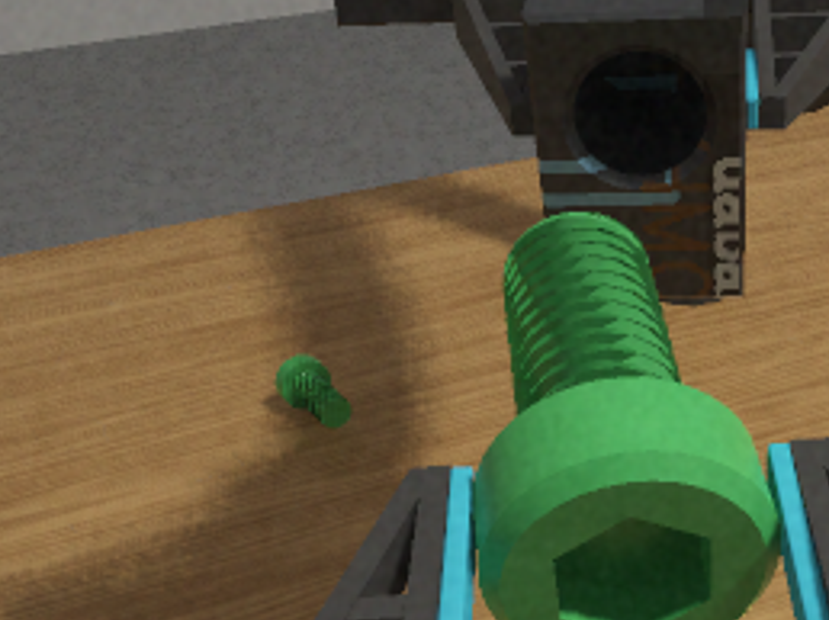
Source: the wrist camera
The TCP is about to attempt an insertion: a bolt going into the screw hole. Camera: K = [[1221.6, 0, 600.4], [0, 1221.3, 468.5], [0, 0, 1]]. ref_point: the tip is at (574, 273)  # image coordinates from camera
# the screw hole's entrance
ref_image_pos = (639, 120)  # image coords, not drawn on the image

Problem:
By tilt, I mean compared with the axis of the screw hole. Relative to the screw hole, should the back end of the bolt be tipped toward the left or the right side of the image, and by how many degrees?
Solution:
Toward the left side, 11 degrees
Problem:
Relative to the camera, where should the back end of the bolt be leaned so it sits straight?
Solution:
Away from the camera
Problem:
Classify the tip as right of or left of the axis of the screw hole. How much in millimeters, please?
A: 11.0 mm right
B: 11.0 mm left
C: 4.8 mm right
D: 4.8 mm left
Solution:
D
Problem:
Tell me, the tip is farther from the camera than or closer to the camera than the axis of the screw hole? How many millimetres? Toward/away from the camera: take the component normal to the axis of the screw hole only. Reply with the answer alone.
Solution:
2.6 mm farther
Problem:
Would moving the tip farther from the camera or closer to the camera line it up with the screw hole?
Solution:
Closer
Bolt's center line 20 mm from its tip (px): (597, 390)
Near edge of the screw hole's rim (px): (649, 56)
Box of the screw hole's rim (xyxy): [572, 56, 706, 180]
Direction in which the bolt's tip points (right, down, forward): [-0.12, -0.67, 0.73]
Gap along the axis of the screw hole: 31.2 mm
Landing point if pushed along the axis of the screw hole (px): (598, 134)
